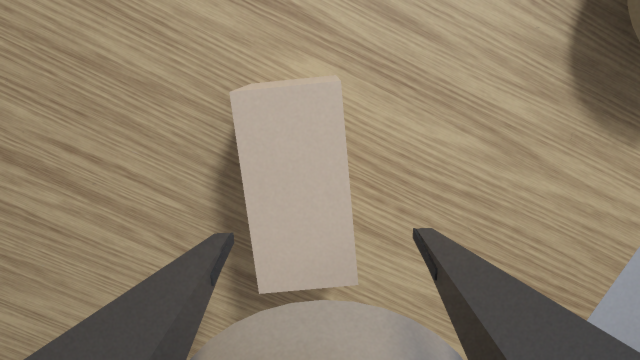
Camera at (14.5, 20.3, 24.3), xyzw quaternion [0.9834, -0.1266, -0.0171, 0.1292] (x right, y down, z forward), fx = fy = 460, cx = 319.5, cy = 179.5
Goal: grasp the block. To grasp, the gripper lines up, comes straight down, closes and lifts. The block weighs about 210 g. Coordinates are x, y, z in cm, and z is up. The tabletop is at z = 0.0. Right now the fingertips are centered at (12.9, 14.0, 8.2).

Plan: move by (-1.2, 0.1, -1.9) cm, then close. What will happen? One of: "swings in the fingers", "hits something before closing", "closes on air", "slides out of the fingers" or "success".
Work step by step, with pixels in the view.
Open fingertips: (212, 224) and (373, 220)
Their height above the table: 6.3 cm
Way in: clear.
Between the pads: nothing. They close 0.4 cm short of it.
Answer: closes on air

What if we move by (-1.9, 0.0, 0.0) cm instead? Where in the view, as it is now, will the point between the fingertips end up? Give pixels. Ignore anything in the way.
(275, 246)

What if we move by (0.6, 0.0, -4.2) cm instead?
(334, 198)

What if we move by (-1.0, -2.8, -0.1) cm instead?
(317, 306)

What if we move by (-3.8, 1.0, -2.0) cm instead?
(228, 218)

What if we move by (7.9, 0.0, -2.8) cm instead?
(504, 166)

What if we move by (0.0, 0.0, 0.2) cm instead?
(323, 237)

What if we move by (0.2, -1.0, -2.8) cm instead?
(332, 230)
